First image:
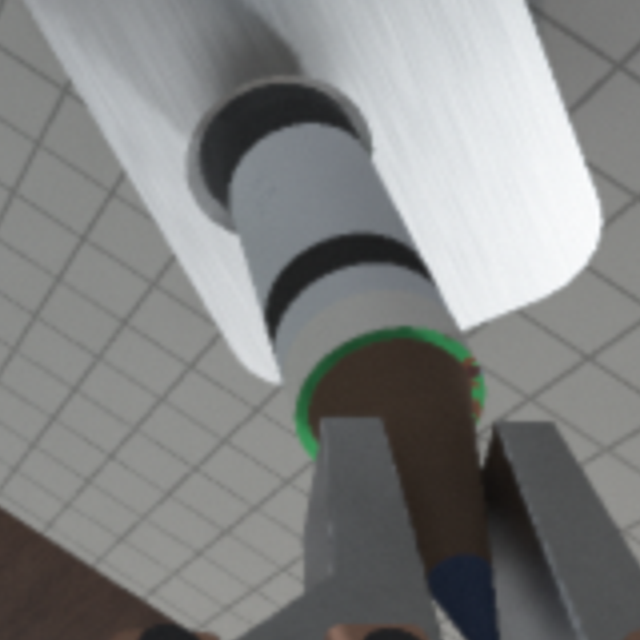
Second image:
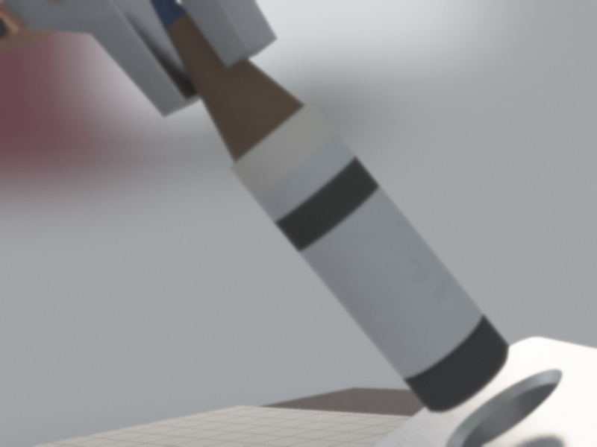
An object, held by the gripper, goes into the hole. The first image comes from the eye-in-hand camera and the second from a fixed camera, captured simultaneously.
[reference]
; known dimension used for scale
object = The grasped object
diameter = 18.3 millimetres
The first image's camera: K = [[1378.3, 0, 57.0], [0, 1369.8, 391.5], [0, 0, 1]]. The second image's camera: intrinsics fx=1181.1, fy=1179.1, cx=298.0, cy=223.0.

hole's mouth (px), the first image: [278, 161]
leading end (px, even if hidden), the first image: [290, 161]
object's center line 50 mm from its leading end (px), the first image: [375, 372]
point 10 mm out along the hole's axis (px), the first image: [287, 198]
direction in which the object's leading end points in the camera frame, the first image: [-0.03, -0.56, 0.83]
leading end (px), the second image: [471, 382]
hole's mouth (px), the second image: [503, 410]
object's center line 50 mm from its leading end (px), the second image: [292, 161]
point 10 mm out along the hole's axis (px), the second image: [471, 365]
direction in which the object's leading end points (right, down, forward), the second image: [0.63, 0.77, 0.08]
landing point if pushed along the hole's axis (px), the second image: [499, 420]
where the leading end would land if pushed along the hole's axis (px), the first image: [282, 131]
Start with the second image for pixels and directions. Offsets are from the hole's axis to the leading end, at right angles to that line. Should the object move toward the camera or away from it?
away
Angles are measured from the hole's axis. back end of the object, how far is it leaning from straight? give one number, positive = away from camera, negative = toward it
-3°
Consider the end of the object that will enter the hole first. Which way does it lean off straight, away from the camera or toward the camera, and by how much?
Away from the camera, 3°
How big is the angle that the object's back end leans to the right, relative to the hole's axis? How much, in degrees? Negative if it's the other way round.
-3
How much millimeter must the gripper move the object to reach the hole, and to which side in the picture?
1.7 mm to the right
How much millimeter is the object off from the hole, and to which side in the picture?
1.7 mm to the left
